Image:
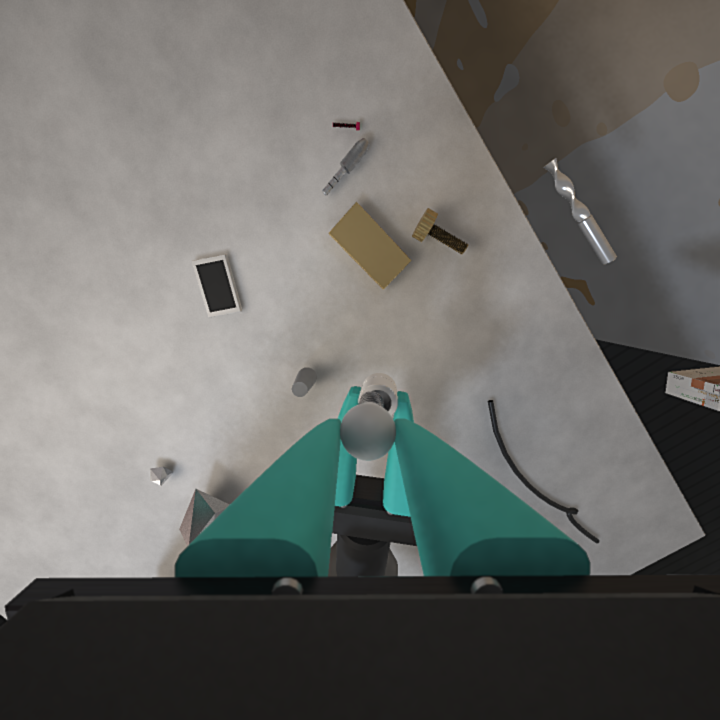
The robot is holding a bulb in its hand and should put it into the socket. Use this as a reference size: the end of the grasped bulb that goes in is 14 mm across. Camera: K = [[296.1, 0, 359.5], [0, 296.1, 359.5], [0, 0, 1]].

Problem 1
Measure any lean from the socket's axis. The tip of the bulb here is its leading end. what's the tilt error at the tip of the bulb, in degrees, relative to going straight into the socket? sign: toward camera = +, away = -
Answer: +5°

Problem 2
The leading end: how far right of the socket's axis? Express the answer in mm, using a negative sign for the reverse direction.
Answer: -4

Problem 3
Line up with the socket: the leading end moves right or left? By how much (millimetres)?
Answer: 4 mm right

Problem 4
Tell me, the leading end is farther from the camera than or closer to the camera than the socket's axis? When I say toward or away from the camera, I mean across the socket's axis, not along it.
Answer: Closer

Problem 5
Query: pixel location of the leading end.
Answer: (371, 402)

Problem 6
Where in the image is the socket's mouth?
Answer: (377, 402)

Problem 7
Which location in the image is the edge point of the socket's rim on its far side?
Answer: (376, 415)

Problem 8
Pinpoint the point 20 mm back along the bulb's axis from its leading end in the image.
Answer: (369, 420)

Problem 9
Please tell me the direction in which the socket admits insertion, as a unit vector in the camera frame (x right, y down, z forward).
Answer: [0.10, -0.22, 0.97]

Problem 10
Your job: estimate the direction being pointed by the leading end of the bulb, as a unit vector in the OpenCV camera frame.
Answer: [0.09, -0.31, 0.95]

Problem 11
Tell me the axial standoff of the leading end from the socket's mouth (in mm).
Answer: 3

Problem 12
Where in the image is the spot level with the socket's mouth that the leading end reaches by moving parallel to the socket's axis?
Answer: (371, 400)
